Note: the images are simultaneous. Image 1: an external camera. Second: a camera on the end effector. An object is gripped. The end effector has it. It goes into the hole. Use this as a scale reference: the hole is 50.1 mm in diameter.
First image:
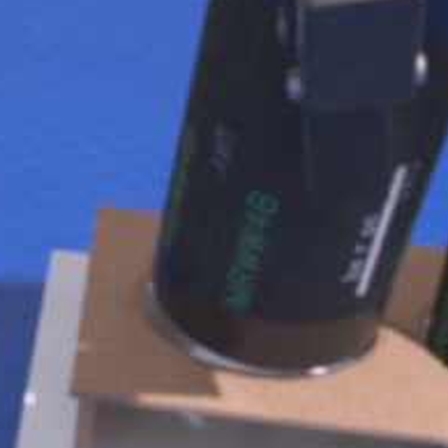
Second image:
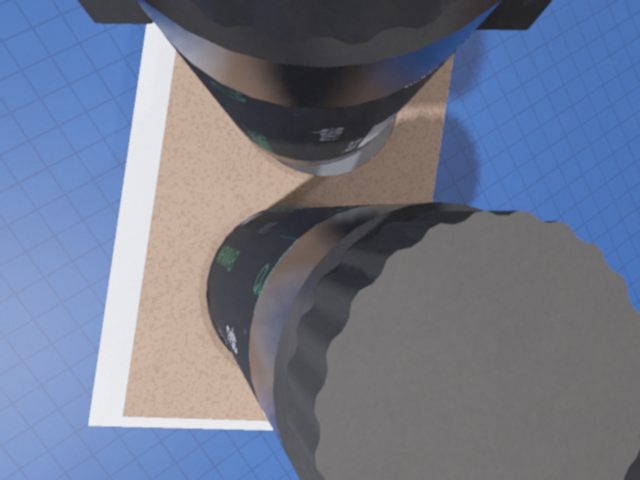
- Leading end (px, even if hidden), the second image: [310, 79]
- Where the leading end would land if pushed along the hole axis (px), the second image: [303, 85]
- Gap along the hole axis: 7.1 mm
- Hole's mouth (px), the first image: [259, 310]
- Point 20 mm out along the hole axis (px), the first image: [275, 221]
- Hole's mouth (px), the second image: [323, 89]
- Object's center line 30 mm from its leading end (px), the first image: [298, 178]

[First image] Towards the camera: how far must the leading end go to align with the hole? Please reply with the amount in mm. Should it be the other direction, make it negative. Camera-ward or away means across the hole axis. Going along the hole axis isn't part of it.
-5.9

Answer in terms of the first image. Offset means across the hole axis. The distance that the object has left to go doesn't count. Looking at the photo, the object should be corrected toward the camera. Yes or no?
No
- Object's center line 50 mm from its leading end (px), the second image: [313, 5]
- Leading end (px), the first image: [266, 292]
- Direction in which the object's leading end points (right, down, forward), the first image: [-0.12, 0.58, 0.81]
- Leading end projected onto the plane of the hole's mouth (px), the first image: [260, 323]

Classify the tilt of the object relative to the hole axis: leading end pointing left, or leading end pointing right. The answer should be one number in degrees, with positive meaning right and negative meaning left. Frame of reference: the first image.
-4

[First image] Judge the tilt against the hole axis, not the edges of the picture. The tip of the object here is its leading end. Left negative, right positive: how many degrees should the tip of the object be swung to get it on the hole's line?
4°

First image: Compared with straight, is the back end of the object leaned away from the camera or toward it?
Toward the camera

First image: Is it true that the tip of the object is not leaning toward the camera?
Yes
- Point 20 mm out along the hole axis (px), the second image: [347, 71]

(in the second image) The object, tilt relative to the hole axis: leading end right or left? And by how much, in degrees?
Right, 16 degrees

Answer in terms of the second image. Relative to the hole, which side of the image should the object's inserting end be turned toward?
Left
